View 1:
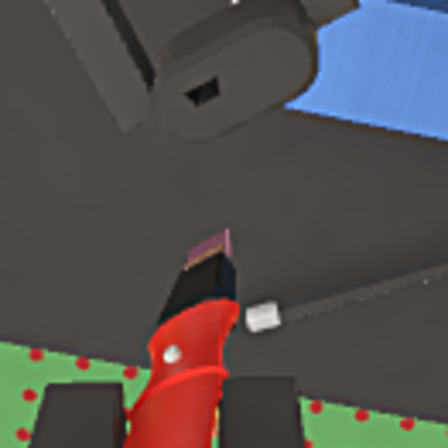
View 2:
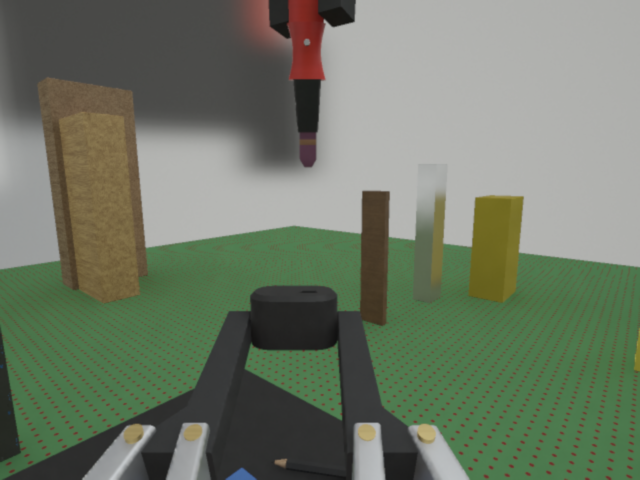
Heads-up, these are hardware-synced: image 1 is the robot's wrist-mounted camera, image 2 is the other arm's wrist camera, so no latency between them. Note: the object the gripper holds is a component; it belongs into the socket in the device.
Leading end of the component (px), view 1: [215, 240]
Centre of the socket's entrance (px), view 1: [204, 93]
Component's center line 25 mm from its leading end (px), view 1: [198, 309]
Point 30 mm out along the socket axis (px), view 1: [195, 156]
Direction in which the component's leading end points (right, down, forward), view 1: [0.04, -0.30, 0.95]
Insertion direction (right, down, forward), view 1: [0.00, -0.39, 0.92]
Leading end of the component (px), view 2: [308, 167]
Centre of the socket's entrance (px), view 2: [308, 291]
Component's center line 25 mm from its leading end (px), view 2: [307, 98]
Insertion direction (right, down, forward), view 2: [0.00, 0.99, 0.15]
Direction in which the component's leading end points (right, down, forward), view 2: [0.00, 0.97, 0.25]
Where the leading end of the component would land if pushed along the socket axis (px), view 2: [308, 285]
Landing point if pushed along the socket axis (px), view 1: [226, 126]

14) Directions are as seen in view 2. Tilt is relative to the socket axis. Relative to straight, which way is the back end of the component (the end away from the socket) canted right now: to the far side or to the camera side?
Camera side

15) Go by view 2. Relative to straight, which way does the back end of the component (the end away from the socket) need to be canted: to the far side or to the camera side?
Far side

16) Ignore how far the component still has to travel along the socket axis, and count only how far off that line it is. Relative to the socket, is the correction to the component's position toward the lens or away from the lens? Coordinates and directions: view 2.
Toward the lens

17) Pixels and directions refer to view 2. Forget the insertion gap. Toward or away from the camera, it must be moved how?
Toward the camera
